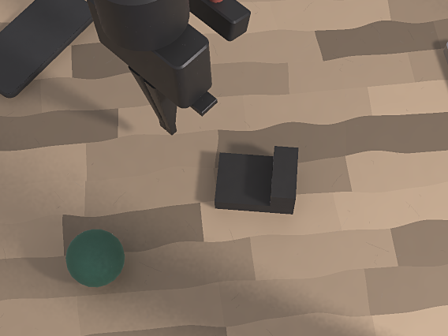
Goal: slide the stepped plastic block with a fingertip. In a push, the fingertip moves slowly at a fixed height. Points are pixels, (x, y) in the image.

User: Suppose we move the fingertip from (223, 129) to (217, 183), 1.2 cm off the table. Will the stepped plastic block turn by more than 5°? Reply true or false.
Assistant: true
